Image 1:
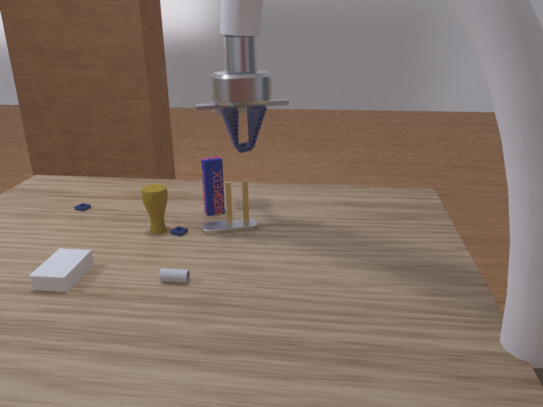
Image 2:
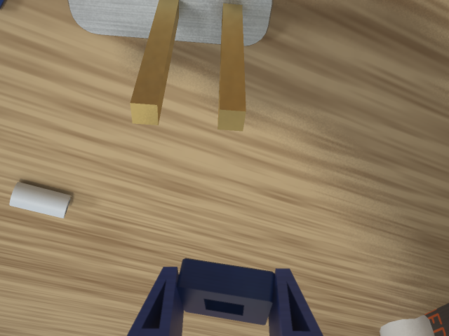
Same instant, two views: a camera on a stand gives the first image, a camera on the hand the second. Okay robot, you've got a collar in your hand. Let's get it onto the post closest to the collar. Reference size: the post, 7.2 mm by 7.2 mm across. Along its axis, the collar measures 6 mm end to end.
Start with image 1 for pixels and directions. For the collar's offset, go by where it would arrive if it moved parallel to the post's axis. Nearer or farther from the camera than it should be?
nearer
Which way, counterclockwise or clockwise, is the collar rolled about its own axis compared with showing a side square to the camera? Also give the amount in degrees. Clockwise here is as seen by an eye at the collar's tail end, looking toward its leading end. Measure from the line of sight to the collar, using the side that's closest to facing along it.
Unclear from this view: somewhere between 1° clockwise and 35° counterclockwise. A closer look or another angle would help.
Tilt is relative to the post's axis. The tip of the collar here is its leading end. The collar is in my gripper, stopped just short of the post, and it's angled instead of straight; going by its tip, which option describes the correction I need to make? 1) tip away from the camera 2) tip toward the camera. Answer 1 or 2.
2
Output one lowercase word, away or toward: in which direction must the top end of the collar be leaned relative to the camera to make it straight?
away
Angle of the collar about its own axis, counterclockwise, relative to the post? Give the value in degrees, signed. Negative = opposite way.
5
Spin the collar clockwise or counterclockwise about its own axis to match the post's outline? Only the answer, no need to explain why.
Clockwise
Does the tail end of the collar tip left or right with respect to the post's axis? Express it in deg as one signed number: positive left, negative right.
6
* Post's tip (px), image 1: (245,180)
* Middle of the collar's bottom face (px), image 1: (244,149)
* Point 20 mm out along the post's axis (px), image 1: (244,166)
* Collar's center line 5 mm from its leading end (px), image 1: (243,145)
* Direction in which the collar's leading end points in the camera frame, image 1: [0.11, 0.84, 0.53]
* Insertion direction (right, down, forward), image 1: [0.01, 0.93, 0.37]
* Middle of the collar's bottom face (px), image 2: (228,279)
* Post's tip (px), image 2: (231,120)
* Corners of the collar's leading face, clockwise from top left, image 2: (182,256), (275,271), (268,299), (190,286)
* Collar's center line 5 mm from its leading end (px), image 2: (224,304)
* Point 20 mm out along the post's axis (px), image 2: (231,175)
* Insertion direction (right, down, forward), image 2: [0.02, -0.74, 0.67]
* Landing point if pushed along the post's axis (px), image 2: (229,129)
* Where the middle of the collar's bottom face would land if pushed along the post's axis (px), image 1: (245,181)
